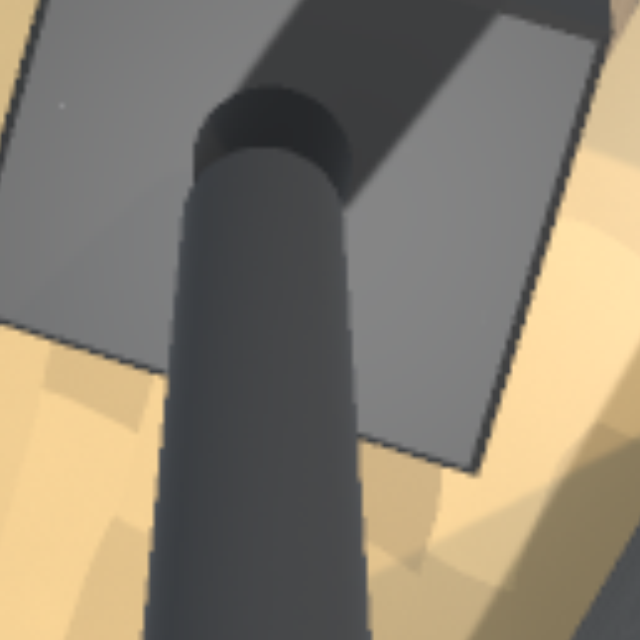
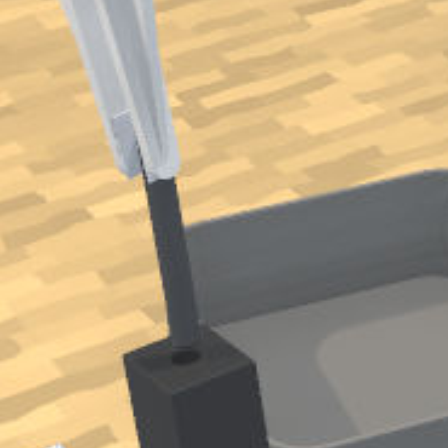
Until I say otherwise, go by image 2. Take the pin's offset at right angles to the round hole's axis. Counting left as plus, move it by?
1.5 mm
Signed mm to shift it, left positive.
1.5 mm
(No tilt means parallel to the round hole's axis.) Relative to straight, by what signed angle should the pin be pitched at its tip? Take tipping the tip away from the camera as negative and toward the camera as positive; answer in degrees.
-8°
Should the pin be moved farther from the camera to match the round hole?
No
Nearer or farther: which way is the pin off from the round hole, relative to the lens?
Farther
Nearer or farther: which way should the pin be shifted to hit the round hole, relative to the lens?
Nearer
